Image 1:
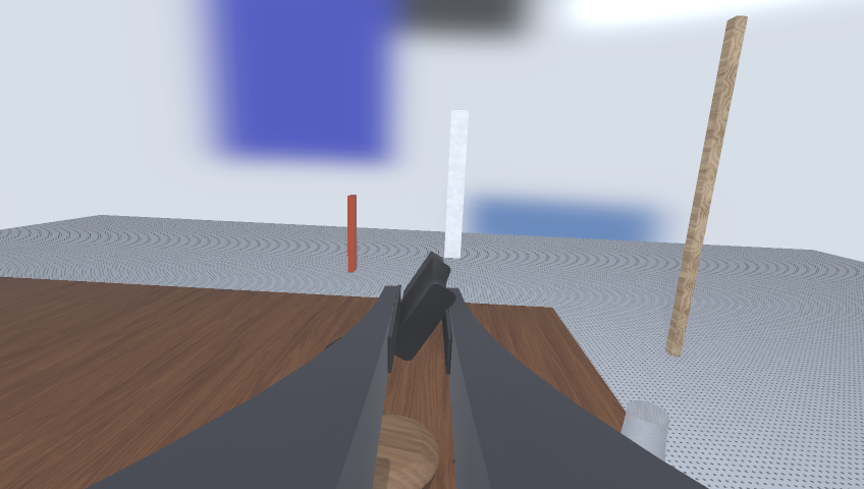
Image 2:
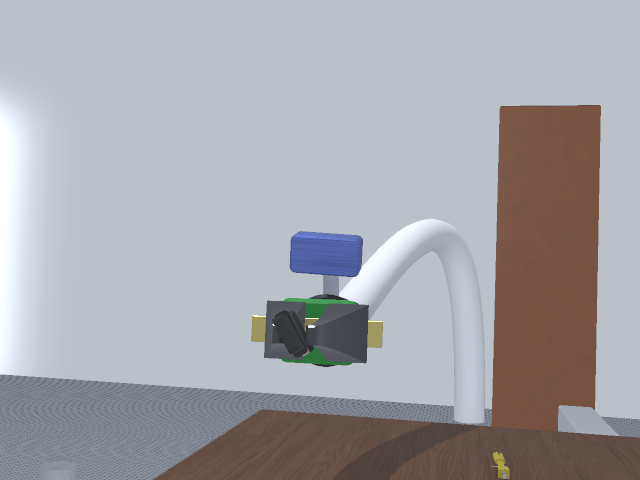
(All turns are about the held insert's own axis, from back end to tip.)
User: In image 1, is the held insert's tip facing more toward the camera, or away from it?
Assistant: Away
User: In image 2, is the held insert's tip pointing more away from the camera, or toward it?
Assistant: Toward
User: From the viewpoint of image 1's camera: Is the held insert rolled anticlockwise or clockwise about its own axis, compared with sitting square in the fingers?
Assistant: Clockwise
